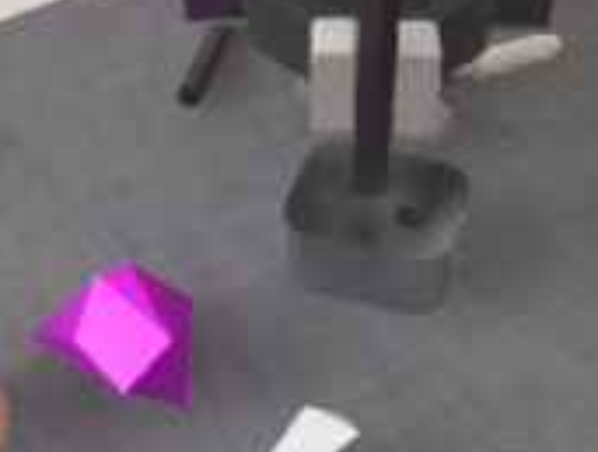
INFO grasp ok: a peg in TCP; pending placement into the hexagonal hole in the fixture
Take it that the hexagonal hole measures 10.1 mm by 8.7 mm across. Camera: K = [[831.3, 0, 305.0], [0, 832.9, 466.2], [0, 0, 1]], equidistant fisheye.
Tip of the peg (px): (368, 185)
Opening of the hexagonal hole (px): (411, 216)
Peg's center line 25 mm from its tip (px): (373, 104)
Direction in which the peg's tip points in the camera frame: [0.01, 0.50, 0.87]
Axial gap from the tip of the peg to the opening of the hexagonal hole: 7 mm
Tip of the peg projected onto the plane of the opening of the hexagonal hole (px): (367, 205)
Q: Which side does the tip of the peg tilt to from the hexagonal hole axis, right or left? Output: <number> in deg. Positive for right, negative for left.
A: -1
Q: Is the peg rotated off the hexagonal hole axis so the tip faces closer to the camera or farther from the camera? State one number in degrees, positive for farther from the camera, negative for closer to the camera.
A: -2
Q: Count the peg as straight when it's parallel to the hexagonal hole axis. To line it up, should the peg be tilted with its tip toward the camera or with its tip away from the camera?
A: Tilt it 2° with its tip away from the camera.
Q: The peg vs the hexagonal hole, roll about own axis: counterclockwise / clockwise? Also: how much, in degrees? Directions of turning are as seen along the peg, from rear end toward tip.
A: Hard to tell from this view: somewhere between 3° counterclockwise and 35° counterclockwise. I'd look again from closer, or from another side.
